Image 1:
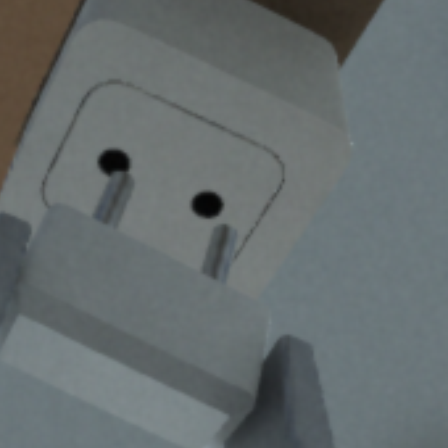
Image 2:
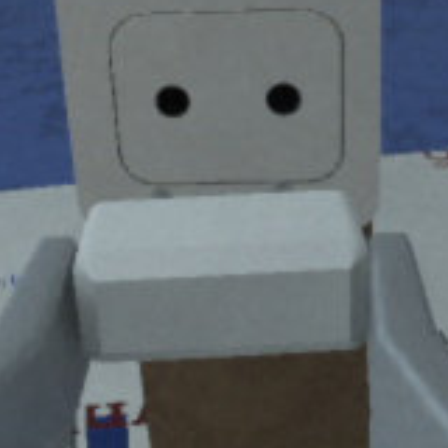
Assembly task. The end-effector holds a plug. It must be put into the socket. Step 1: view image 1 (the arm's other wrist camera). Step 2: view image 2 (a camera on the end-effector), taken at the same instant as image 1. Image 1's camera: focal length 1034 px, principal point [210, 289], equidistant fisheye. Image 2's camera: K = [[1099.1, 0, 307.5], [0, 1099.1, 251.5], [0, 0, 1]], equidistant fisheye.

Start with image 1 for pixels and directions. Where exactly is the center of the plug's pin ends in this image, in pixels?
[174, 206]

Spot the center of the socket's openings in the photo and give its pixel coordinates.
[161, 184]

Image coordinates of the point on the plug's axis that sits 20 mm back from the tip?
[147, 284]

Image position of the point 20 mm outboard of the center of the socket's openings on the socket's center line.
[151, 245]

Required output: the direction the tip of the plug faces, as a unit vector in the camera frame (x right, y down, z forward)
[0.17, -0.64, 0.75]

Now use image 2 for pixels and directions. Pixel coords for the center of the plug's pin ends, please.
[220, 196]

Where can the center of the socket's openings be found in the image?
[227, 100]

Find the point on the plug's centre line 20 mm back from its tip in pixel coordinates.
[221, 244]

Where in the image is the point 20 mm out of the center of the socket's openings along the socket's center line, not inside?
[218, 148]

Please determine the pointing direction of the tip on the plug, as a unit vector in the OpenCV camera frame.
[-0.08, -0.38, 0.92]

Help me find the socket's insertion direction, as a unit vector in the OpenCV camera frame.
[0.01, -0.49, 0.87]

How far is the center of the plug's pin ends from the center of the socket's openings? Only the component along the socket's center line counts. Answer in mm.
19.7 mm

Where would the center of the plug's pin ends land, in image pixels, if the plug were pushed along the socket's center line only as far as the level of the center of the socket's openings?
[229, 145]

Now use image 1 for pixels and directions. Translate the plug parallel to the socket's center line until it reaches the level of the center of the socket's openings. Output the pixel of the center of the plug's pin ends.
[181, 148]

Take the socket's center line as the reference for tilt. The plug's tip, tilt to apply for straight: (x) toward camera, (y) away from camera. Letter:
y

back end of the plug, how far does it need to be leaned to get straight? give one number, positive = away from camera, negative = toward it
-5°

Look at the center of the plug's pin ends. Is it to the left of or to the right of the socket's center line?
Right

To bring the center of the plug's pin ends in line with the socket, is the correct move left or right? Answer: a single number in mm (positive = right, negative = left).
-2.8

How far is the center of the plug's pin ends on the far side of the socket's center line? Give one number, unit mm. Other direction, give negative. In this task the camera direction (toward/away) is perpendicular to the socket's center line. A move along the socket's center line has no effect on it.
-8.0

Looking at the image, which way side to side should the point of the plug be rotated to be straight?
Left

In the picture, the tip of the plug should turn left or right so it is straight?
left

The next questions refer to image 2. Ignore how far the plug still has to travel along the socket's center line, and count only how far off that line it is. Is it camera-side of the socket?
No.
